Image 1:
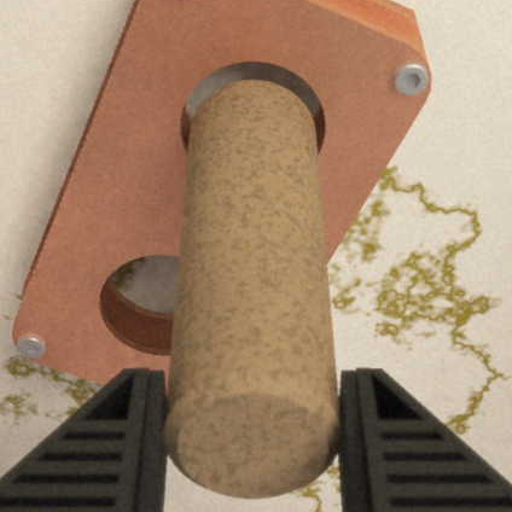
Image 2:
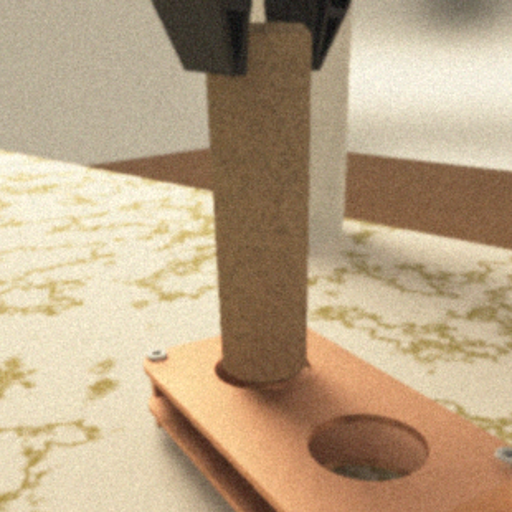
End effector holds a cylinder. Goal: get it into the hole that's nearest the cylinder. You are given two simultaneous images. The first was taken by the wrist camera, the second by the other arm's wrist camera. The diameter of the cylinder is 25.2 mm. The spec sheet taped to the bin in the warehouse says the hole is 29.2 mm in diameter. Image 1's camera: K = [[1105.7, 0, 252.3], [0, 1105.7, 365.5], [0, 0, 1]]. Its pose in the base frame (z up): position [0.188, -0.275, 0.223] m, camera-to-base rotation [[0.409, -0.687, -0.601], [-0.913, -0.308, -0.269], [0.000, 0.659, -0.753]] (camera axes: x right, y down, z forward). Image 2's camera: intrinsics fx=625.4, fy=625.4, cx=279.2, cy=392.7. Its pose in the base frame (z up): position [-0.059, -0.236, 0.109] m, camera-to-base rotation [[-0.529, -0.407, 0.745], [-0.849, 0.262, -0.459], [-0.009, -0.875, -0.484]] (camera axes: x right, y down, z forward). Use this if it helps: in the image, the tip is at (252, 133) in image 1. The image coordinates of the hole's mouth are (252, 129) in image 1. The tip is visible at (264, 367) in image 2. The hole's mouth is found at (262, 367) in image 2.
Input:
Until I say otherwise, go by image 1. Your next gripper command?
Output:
It's lined up and straight, so guide it straight in.
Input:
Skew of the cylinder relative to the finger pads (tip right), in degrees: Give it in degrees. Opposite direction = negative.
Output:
0
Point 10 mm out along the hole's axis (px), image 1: (252, 155)
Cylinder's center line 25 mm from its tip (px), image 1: (252, 201)
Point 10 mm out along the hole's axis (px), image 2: (262, 336)
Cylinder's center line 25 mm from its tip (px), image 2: (262, 287)
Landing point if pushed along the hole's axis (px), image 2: (264, 367)
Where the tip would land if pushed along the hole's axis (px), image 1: (252, 132)
